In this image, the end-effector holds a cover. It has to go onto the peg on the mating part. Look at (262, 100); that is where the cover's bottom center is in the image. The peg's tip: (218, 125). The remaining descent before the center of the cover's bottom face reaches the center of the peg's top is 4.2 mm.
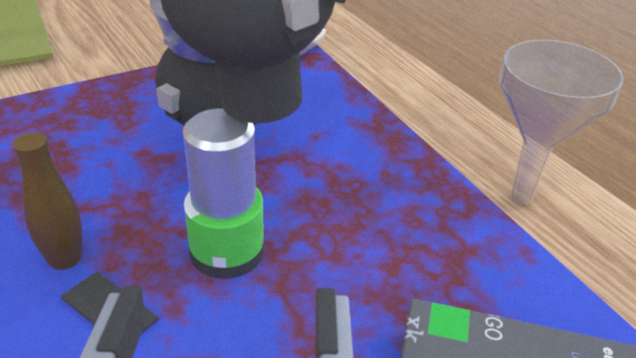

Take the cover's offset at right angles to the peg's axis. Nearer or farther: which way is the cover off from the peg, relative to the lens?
Farther
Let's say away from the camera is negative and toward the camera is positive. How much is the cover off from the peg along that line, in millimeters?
-9 mm
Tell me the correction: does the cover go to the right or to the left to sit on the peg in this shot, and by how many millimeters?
To the left, 16 millimeters
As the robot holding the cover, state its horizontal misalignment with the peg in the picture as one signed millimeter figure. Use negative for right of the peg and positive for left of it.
-16 mm
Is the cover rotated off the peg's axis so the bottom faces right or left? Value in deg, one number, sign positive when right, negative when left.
5
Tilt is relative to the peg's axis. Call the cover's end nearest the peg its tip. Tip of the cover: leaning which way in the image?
Right
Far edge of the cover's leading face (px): (260, 79)
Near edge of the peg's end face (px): (218, 142)
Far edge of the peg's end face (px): (218, 108)
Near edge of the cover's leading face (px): (264, 123)
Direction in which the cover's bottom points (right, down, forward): [0.04, 0.75, 0.65]
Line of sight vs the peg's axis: 55 degrees
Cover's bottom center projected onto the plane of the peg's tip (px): (262, 109)
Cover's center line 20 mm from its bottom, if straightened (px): (261, 52)
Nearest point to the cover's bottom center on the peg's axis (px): (217, 115)
